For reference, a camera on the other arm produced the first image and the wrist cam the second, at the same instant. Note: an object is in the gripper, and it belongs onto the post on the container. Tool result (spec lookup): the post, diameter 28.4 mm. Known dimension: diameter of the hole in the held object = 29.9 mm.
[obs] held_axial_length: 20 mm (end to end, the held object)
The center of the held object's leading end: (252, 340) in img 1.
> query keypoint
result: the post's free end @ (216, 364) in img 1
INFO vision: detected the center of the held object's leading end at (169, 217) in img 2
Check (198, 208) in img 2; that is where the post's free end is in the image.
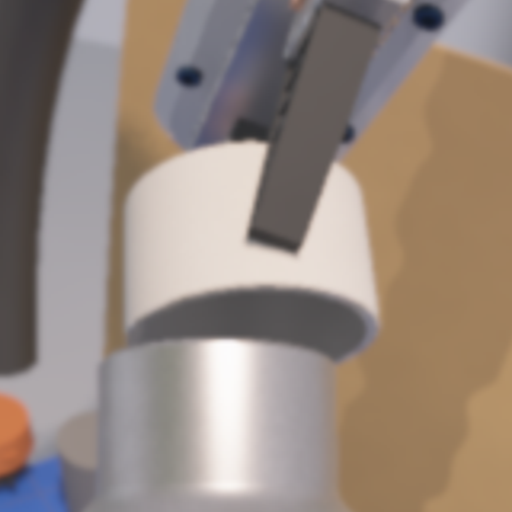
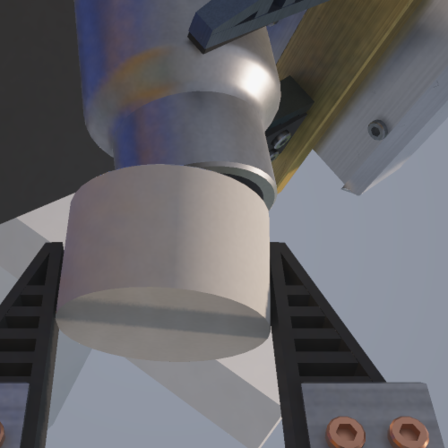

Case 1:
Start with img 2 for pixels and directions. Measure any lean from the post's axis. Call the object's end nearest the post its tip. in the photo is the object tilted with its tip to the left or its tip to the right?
right
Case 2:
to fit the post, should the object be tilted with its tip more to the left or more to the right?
left
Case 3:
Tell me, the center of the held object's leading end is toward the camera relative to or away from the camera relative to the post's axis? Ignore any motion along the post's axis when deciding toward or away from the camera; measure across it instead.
Toward
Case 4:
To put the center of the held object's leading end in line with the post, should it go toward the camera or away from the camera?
Away
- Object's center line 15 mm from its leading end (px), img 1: (245, 241)
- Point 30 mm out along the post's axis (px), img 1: (216, 141)
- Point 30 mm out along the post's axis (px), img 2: (225, 371)
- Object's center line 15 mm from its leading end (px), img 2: (164, 300)
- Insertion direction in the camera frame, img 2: [-0.12, -0.88, 0.46]
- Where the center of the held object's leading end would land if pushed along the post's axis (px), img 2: (165, 193)
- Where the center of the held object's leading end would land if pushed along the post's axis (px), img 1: (253, 375)
